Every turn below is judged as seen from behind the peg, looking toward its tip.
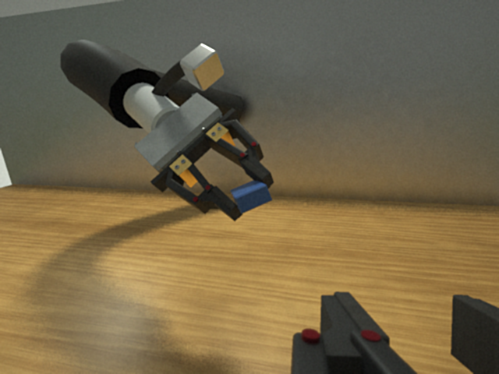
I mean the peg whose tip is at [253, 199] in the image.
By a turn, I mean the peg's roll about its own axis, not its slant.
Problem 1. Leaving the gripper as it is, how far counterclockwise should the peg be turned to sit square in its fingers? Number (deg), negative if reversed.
-20
